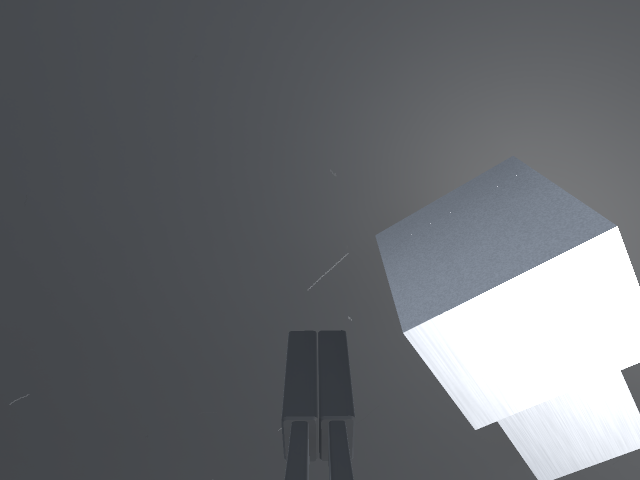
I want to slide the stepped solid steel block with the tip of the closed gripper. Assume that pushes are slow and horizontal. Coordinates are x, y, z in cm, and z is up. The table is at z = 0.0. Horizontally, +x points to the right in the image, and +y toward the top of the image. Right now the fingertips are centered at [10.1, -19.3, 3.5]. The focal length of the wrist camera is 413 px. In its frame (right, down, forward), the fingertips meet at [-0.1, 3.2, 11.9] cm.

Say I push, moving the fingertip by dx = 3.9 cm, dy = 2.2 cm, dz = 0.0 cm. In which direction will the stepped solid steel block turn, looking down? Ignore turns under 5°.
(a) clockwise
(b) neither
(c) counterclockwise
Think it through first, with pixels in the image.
The push goes from [317, 350] to [466, 285].
In the image, it goes mostly right.
The center of mass is at [519, 329]. Projected to the push's height, it's at [544, 366].
The push's line passes above the center of mass.
Pushing right, above the center of mass, turns it clockwise.
Answer: a

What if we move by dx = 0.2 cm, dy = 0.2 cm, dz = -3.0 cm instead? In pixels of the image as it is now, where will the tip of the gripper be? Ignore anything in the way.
[322, 285]

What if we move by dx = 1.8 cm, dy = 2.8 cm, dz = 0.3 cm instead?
[386, 274]

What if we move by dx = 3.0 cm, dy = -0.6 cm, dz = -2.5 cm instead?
[402, 310]

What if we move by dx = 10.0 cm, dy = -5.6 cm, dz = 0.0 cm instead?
[598, 467]

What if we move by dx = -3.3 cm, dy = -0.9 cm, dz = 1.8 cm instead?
[192, 426]
